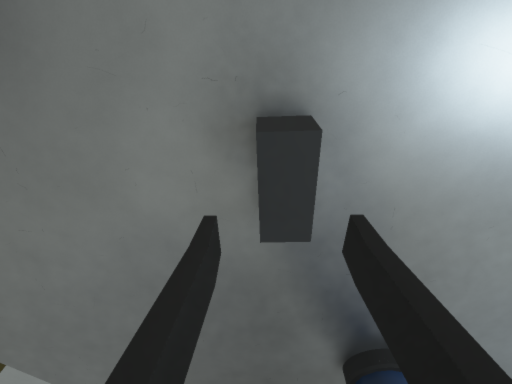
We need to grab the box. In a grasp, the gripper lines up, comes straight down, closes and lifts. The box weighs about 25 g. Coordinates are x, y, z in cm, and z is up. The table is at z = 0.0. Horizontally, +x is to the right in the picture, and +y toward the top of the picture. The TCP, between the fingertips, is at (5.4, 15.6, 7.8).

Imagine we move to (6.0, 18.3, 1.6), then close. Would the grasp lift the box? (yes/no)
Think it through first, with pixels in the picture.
Open fingertips: (238, 137) and (333, 136)
Their height above the table: 1.6 cm
Way in: clear.
The fingers overlap it by 1.7 cm from their tips.
Width at the pads: 3.6 cm
Once gripped, the pads press on it head-on.
Weight: about 25 g
Center of mass: (284, 181), 3.3 cm horizontally from the middle of where it's gripped
The pads can hold that.
Answer: yes
